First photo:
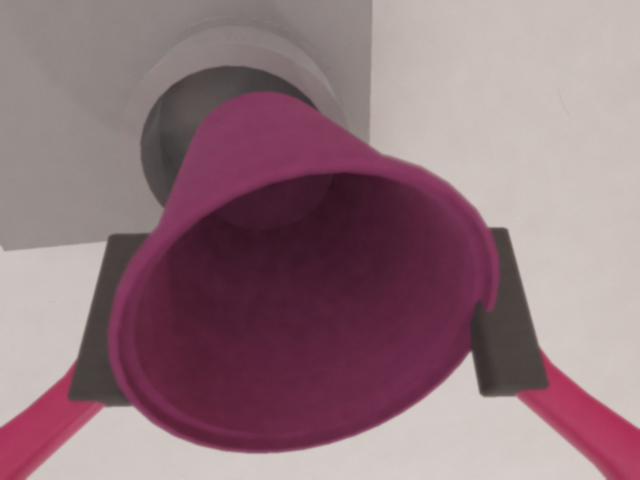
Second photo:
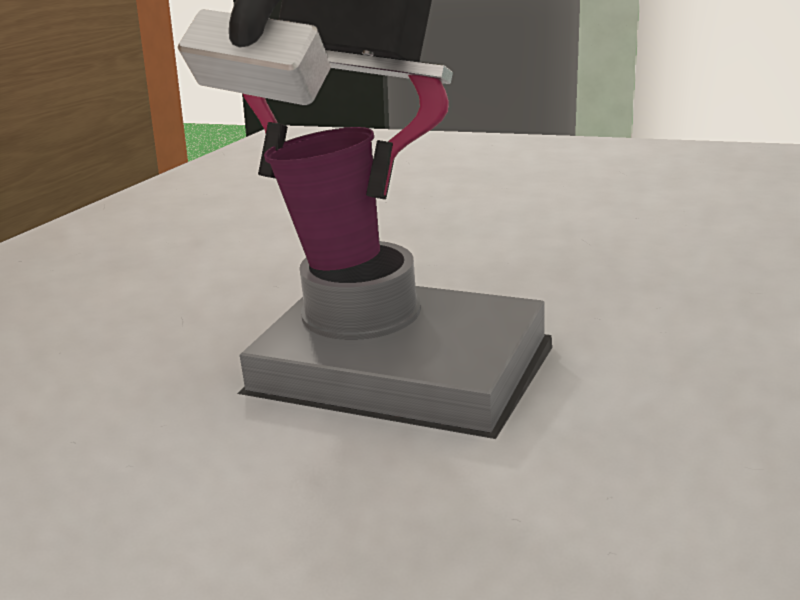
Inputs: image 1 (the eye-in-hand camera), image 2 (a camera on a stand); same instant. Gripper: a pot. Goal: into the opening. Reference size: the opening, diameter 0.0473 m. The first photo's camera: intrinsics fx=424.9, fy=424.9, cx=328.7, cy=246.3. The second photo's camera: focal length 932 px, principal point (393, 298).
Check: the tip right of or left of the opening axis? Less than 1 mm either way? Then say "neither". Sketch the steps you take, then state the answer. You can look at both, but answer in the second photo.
Tip at (344, 255), opening at (356, 262)
Gap along the axis ≈ 3.3 mm
Pushed straight in, it lands at (344, 261)
Its miss has a component of 11.5 px left
Scale that way ≈ 2.02 px/mm
Offset = 11.5 / 2.02 = 5.7 mm
Answer: Left

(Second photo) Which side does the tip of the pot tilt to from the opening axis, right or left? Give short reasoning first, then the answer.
Tip at (344, 255)
50 mm back along its center line: (322, 158)
If it were straight, that would be at (334, 158)
The difference has a component of 12.3 px left
At about 2.12 px/mm, that's 12.3 / 2.12 = 5.8 mm
Its back end leans asin(5.8 / 50) = 7° that way, so its tip points right
Answer: Right

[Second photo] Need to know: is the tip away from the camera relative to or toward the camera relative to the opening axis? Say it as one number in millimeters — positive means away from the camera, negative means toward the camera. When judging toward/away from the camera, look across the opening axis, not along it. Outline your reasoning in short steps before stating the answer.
The second photo: tip at (344, 255), opening at (356, 262)
The first photo: tip at (265, 167), opening at (241, 166)
Let g be the gap along the axis, d the offset away from the second photo's camera, and s the offset to the right in the second photo
s ≈ -5.7 mm
In the second photo it looks 4.0 mm out along the axis: 0.92 g + 0.4 d = 4.0
In the first photo it looks 5.8 mm across the axis (right is positive): 0.66 d - 0.75 s = 5.8
Solving: g = 3.3 mm, d = 2.3 mm
Answer: 2.3

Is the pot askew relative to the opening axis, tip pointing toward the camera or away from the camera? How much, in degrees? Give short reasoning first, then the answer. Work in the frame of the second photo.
If it were straight, the pot would be seen about 67° from end-on
It's seen about 71° from end-on
Its back end leans 71 - 67 = 4° away from the camera, so its tip points toward the camera
Answer: Toward, 4 degrees

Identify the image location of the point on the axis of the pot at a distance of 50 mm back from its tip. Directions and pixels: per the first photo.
(311, 304)

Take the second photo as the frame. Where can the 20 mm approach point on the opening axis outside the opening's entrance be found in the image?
(353, 224)

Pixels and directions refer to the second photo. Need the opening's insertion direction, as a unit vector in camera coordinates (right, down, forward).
[0.07, 0.90, 0.44]

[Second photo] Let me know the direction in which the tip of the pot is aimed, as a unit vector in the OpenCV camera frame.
[0.19, 0.91, 0.38]

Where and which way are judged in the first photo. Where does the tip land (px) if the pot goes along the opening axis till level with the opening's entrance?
(265, 162)

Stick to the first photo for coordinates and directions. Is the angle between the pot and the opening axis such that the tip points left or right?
Left

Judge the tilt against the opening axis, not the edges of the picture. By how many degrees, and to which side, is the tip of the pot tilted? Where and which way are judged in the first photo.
8° to the left

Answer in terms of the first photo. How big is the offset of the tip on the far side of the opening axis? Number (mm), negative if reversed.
-1.6

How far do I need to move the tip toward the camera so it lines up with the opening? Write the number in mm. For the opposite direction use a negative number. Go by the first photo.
-1.6
